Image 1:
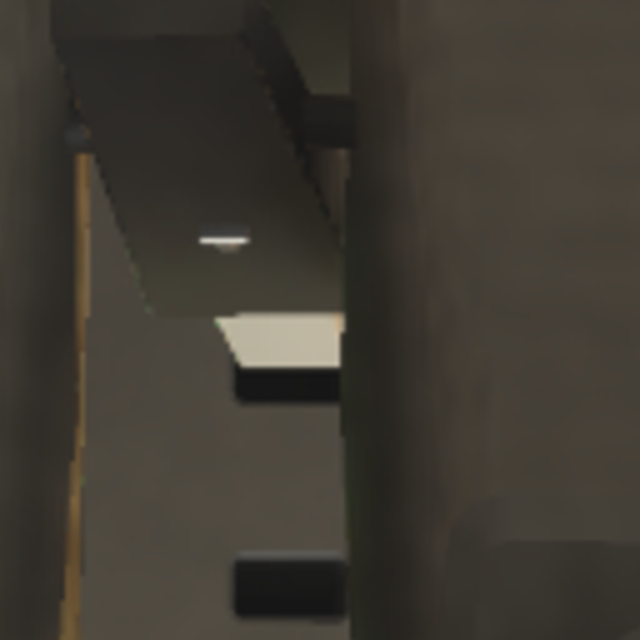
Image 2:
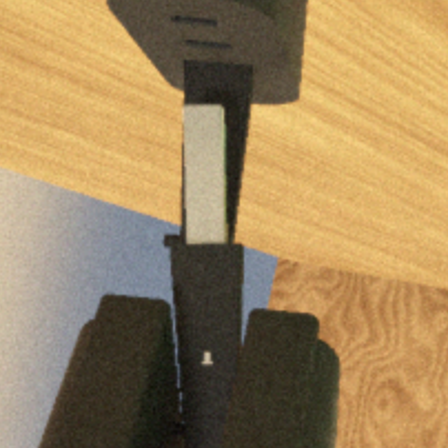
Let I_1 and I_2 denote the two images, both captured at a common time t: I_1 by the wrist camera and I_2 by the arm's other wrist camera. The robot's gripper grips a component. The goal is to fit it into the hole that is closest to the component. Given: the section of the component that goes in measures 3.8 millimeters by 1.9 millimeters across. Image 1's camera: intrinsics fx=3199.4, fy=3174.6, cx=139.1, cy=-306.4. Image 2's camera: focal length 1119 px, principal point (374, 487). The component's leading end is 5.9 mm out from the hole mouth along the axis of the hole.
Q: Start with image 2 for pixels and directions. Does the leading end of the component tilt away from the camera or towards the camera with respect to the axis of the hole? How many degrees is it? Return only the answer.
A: 1 degree away
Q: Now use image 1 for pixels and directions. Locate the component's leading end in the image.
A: (294, 342)
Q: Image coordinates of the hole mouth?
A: (289, 371)
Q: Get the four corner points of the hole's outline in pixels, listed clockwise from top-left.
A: (233, 342), (344, 343), (345, 400), (233, 399)
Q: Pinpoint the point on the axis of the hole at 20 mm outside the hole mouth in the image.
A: (305, 259)
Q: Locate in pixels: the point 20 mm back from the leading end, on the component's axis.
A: (241, 219)
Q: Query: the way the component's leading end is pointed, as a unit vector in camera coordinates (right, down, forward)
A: [0.12, 0.37, 0.92]
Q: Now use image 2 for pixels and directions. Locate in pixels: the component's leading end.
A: (203, 107)
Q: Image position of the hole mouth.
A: (208, 45)
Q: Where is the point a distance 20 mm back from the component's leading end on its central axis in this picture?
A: (208, 313)
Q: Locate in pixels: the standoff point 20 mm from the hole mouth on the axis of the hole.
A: (193, 252)
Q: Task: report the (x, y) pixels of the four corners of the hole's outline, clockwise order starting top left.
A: (186, 40), (228, 44), (231, 50), (190, 46)
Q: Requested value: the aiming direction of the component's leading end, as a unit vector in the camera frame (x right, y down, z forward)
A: [-0.01, -0.99, -0.11]
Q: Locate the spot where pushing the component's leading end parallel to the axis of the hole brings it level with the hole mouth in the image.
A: (208, 45)
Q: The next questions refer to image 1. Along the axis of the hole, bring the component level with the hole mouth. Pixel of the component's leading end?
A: (290, 371)
